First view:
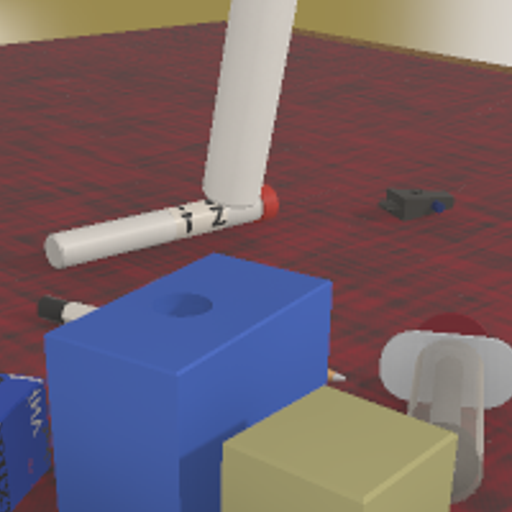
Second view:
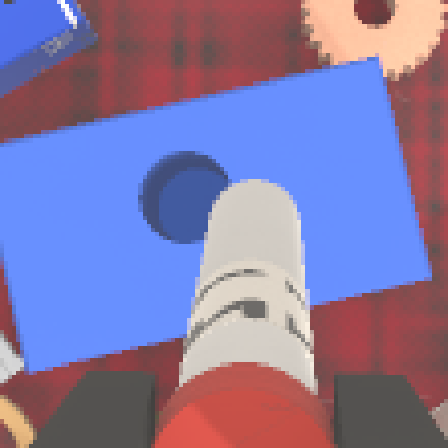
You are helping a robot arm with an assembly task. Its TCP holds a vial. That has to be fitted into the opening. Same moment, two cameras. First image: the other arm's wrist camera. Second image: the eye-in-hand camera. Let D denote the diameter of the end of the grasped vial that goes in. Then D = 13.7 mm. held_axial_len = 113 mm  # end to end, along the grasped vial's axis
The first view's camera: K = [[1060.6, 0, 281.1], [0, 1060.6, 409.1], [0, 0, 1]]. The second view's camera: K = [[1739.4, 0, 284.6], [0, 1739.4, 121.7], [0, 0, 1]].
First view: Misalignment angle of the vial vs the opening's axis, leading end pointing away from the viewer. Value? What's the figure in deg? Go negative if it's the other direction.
10
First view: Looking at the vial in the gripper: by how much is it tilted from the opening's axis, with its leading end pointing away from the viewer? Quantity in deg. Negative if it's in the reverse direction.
10
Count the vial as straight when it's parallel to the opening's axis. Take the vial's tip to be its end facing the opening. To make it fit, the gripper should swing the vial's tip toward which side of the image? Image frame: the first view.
Right
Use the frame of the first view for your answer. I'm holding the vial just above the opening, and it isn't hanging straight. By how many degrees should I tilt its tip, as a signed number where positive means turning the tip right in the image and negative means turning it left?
8°
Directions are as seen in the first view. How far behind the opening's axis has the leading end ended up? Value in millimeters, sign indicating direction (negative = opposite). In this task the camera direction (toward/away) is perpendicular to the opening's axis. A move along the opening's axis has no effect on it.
4
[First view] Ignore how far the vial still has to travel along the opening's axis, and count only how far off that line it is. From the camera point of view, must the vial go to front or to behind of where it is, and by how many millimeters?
To front, 4 mm
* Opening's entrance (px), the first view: (181, 304)
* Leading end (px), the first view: (230, 196)
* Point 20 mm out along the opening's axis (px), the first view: (180, 226)
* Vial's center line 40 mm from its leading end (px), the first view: (259, 28)
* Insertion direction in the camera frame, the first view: [-0.03, 0.88, 0.47]
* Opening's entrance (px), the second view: (186, 197)
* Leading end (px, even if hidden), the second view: (254, 223)
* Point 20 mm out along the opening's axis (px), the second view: (180, 191)
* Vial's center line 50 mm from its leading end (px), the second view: (250, 304)
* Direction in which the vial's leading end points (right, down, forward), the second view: [-0.01, -0.14, 0.99]
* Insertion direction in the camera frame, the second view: [-0.01, 0.09, 1.00]
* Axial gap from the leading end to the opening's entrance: 26 mm
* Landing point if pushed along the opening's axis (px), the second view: (255, 228)
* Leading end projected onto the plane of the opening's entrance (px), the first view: (230, 298)
